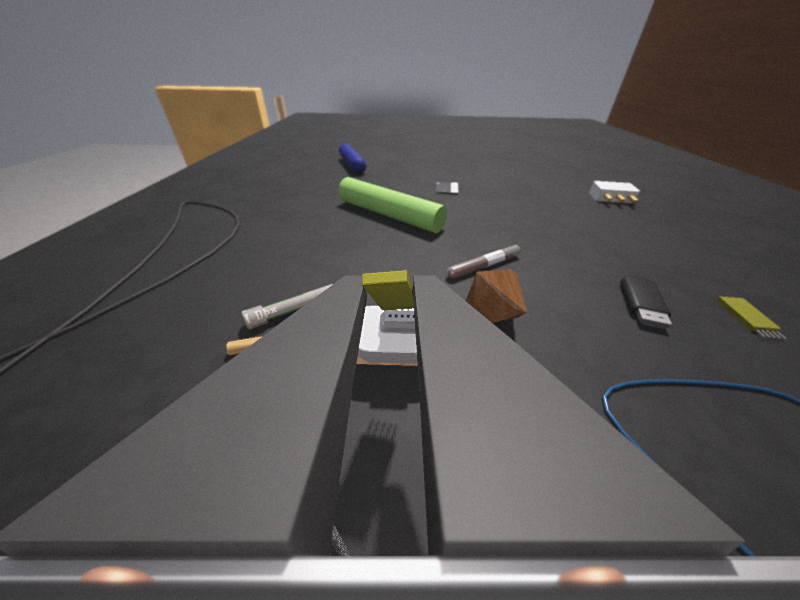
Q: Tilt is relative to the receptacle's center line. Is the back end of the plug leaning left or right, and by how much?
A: Left, 9.8°

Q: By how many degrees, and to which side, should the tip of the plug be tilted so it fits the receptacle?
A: 9.8° to the left

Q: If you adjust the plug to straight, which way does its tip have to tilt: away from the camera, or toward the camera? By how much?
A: Toward the camera, 6.4 degrees

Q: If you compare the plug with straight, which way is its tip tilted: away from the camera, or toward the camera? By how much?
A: Away from the camera, 6.4 degrees

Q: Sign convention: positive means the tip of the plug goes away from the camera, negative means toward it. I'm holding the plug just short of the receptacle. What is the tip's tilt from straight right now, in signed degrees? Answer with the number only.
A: 6.4
